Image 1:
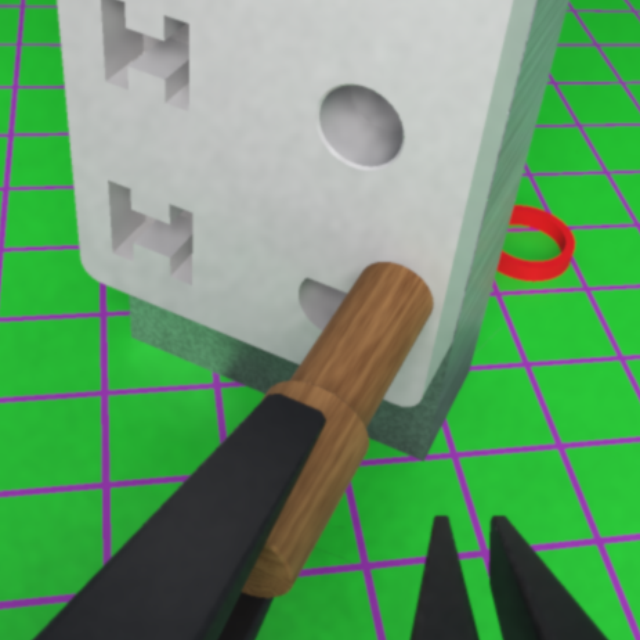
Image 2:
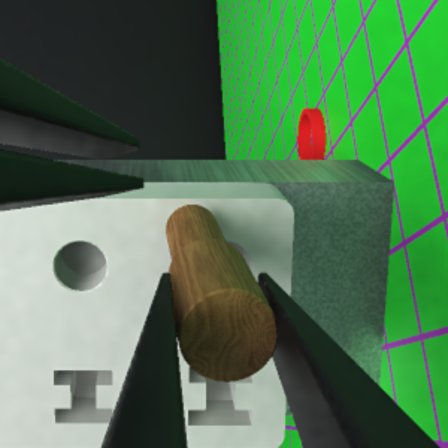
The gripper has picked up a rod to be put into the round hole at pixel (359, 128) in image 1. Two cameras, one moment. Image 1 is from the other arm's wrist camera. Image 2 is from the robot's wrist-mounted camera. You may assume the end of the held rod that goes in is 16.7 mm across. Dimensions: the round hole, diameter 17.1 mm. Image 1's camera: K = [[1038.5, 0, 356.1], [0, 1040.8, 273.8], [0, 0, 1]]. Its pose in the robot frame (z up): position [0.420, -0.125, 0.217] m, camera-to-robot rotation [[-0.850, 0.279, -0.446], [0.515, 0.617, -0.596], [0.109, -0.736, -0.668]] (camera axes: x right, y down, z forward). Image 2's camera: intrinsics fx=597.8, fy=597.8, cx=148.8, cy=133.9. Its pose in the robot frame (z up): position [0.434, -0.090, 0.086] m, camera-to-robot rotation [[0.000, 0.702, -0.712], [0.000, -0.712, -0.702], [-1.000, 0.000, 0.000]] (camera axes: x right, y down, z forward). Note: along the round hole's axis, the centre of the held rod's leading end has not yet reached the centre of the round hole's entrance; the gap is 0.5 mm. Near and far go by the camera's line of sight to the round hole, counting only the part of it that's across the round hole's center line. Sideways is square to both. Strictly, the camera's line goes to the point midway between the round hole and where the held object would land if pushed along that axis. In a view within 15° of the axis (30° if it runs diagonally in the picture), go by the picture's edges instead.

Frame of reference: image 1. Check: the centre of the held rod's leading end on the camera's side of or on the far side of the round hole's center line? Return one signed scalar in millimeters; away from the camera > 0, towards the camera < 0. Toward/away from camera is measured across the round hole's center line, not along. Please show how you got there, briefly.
Image 1: tip at (395, 293), round hole at (359, 128)
Image 2: tip at (191, 229), round hole at (80, 266)
Let g be the gap along the axis, d the offset away from image 1's camera, and s the offset to the right in image 1
s ≈ 24.7 mm
In image 1 it looks 20.8 mm out along the axis: 0.62 g + 0.78 d - 0.08 s = 20.8
In image 2 it looks 30.7 mm across the axis (right is positive): 1.0 d + 0.08 s = 30.7
Solving: g = 0.6 mm, d = 28.7 mm
So: +28.7
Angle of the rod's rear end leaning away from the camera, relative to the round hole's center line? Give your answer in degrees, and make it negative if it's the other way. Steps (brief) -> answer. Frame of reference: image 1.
If it were straight, the rod would be seen about 45° from end-on
It's seen about 47° from end-on
Its rear end leans 47 - 45 = 2° away from the camera, so its tip points towards the camera
So: +2
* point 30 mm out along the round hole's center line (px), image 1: (286, 215)
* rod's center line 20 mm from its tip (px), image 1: (356, 358)
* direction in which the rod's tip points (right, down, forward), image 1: [0.41, -0.61, 0.68]
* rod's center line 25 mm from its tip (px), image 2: (201, 258)
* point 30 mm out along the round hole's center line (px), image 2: (68, 309)
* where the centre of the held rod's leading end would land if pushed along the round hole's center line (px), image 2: (191, 228)
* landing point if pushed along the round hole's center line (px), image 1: (396, 292)
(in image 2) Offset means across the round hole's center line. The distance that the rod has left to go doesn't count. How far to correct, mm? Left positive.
34.9 mm
